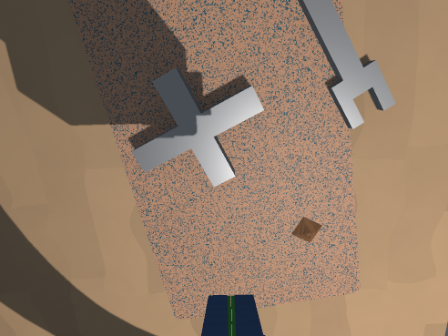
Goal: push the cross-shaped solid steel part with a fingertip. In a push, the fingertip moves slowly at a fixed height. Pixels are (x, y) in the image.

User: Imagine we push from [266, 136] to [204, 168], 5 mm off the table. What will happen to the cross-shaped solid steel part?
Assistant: It slides, and turns clockwise by about 35° (seen from above).
